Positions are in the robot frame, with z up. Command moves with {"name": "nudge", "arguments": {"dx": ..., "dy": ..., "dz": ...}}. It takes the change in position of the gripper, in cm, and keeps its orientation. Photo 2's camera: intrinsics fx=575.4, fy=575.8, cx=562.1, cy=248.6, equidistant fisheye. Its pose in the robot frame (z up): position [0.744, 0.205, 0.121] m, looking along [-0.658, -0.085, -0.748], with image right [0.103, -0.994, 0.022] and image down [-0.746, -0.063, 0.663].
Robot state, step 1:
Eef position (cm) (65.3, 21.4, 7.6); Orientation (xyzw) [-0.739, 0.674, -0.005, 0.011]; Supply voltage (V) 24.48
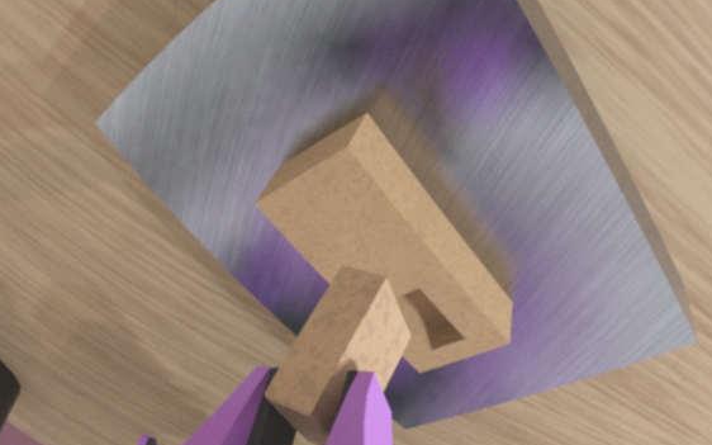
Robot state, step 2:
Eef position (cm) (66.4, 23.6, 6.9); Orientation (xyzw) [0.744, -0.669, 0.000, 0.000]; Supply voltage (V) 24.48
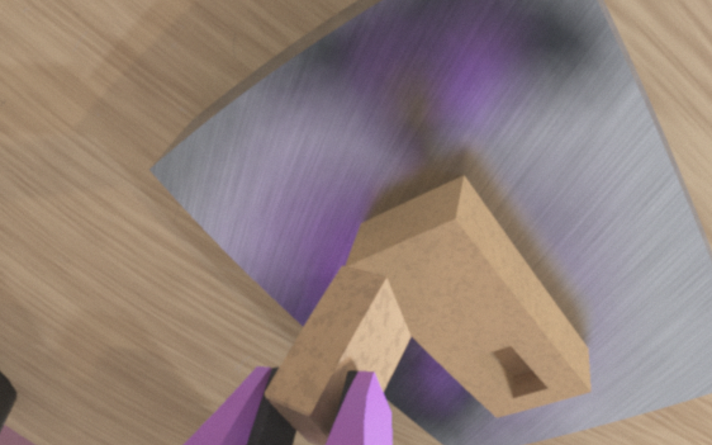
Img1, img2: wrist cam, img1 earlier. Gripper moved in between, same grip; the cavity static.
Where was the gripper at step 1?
(65.3, 21.4, 7.6)
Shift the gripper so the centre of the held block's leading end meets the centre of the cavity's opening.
{"name": "nudge", "arguments": {"dx": -3.7, "dy": -2.6, "dz": -1.3}}
